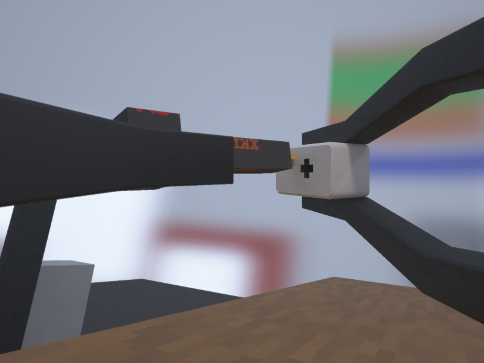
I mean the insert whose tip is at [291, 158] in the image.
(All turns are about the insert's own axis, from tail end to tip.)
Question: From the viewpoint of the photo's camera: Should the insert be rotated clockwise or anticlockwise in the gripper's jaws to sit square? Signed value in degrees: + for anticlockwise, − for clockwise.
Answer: -9
